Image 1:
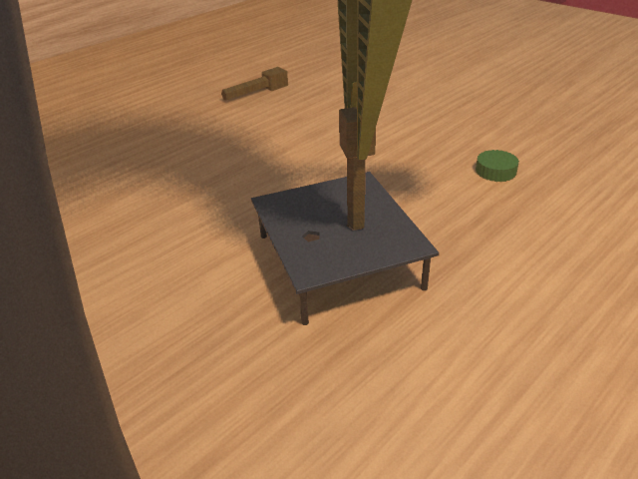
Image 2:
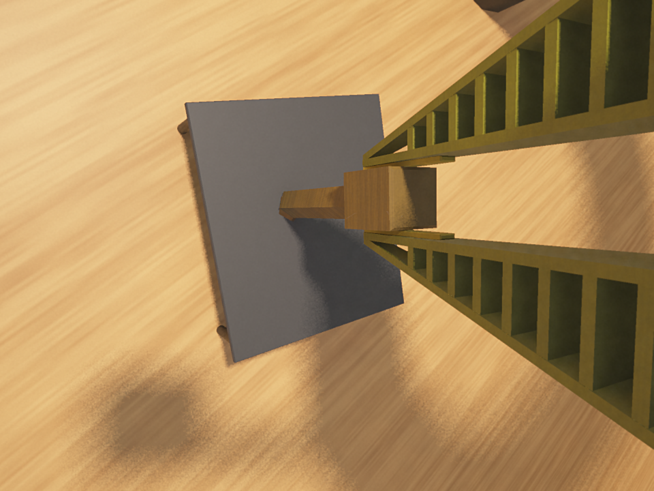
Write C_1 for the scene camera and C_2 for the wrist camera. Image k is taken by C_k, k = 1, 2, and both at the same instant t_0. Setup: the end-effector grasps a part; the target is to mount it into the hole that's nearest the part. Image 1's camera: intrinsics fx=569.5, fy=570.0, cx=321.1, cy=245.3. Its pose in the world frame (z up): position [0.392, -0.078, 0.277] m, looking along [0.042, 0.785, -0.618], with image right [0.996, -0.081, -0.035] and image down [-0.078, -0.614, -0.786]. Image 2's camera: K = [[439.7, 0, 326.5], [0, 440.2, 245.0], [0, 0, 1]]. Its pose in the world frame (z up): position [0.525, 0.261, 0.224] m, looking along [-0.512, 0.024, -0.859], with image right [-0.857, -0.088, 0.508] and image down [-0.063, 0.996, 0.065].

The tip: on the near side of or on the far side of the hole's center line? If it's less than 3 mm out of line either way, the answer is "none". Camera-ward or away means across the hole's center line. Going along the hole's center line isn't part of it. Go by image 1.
none

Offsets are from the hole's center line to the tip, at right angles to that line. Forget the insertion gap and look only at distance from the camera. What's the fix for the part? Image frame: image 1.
Move it away from the camera.

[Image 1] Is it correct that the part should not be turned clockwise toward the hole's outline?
Yes

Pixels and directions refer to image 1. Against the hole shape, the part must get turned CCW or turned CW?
CCW
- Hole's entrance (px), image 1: [355, 225]
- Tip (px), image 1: [356, 224]
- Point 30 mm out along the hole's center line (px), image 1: [355, 189]
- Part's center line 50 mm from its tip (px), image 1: [357, 162]
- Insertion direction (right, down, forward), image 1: [0.04, 0.79, 0.62]
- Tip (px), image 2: [291, 203]
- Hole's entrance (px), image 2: [290, 207]
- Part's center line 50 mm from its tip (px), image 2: [351, 200]
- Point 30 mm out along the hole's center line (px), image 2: [322, 206]
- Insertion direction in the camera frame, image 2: [-0.51, -0.07, 0.86]
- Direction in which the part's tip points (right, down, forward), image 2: [-0.51, -0.07, 0.86]
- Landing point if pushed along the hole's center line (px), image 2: [290, 203]
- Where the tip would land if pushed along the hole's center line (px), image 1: [356, 226]
